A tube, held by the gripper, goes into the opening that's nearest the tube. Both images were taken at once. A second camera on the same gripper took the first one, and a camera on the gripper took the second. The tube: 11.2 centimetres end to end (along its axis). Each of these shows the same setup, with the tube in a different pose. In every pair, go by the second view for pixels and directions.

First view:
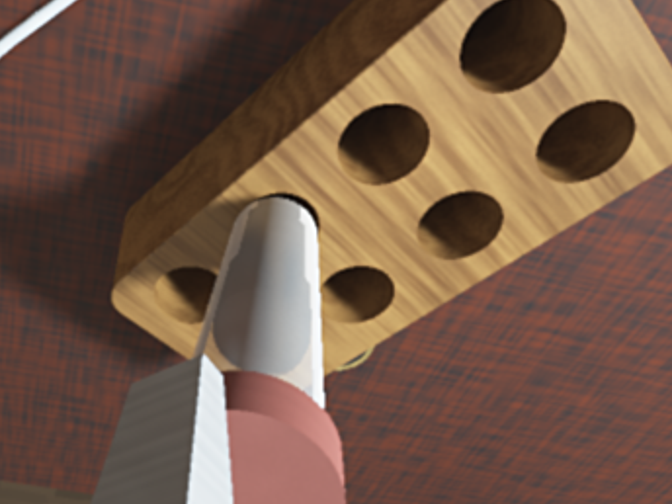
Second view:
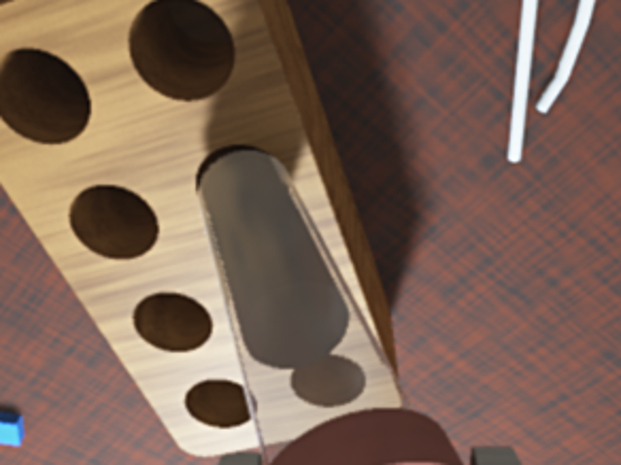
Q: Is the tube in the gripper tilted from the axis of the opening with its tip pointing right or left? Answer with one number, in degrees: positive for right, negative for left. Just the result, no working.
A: -15
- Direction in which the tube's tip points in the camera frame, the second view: [-0.25, -0.53, 0.81]
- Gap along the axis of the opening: 5.8 mm

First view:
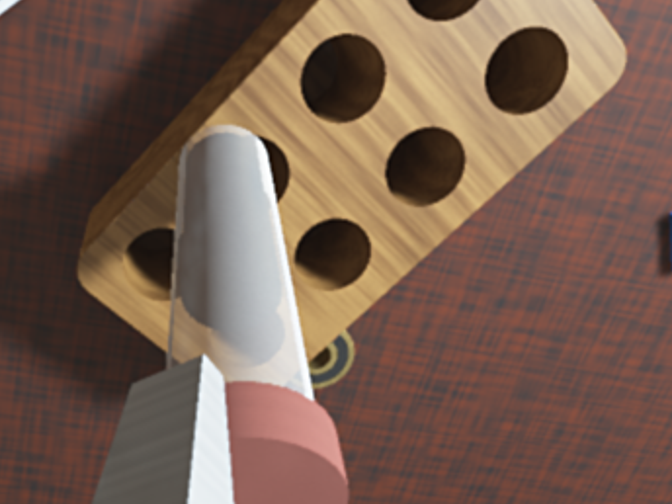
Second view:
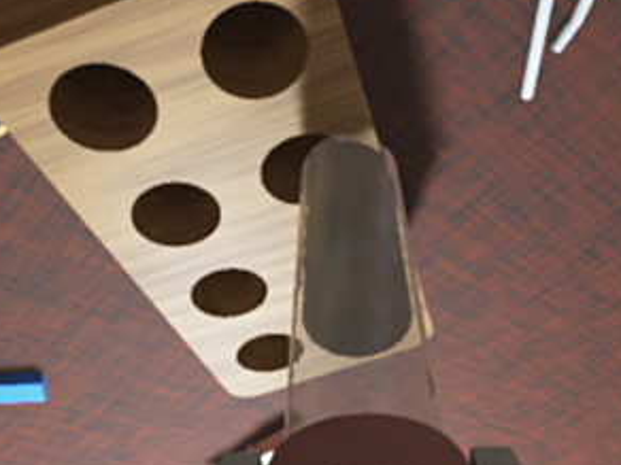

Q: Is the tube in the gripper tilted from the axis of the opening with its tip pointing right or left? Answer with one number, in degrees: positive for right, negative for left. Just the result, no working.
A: 7
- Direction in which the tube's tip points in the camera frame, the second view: [0.03, -0.58, 0.81]
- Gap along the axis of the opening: 10.2 mm
